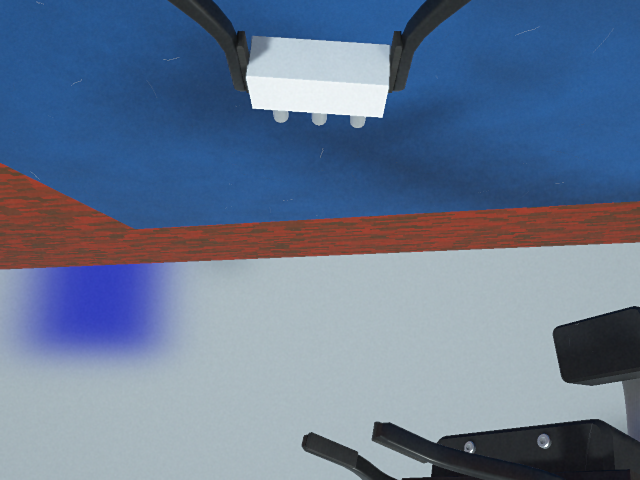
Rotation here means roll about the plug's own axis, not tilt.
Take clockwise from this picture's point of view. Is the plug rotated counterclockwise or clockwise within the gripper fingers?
Clockwise
